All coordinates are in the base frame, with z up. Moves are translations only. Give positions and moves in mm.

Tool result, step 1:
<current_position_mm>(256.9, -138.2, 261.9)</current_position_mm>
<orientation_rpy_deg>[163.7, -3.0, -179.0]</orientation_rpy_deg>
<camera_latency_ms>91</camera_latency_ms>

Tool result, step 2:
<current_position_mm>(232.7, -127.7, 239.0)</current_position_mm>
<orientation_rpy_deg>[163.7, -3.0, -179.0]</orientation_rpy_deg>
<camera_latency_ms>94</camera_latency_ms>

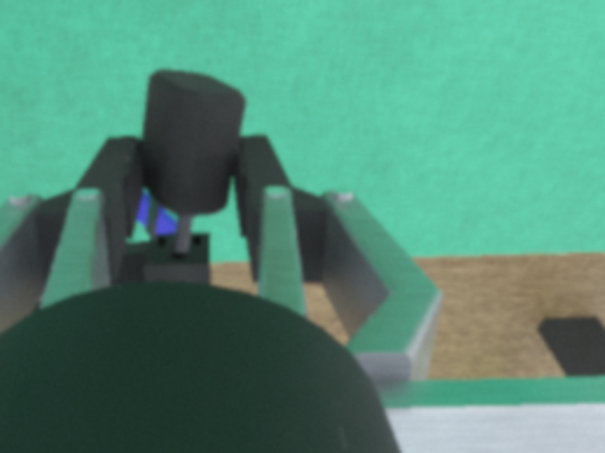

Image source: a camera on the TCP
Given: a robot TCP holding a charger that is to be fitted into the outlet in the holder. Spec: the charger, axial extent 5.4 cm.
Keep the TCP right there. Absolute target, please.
(232.7, -127.7, 239.0)
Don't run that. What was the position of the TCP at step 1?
(256.9, -138.2, 261.9)
